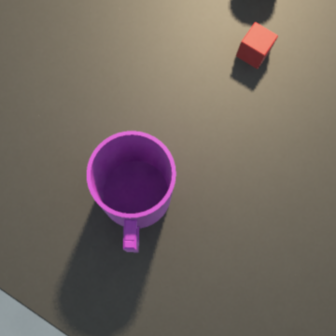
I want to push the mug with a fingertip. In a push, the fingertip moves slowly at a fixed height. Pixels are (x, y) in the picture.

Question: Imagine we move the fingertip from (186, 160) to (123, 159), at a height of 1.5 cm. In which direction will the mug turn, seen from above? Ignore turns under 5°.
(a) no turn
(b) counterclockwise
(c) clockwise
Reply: b
